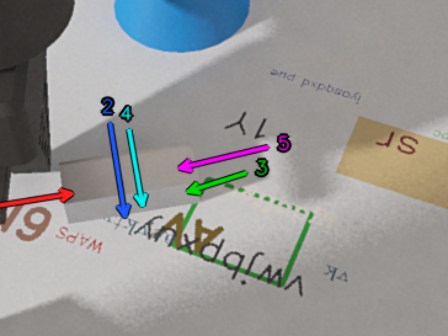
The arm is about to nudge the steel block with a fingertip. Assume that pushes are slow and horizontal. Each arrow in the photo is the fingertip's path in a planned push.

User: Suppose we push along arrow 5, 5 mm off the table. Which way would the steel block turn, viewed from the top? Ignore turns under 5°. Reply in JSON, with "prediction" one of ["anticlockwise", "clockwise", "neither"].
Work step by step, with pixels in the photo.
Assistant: The push goes from [267, 147] to [180, 168].
In the photo, it goes mostly left.
The center of mass is at [130, 182].
The push's line passes through the center of mass.
Pushing left, through the center of mass, slides it with almost no turn.
Answer: {"prediction": "neither"}
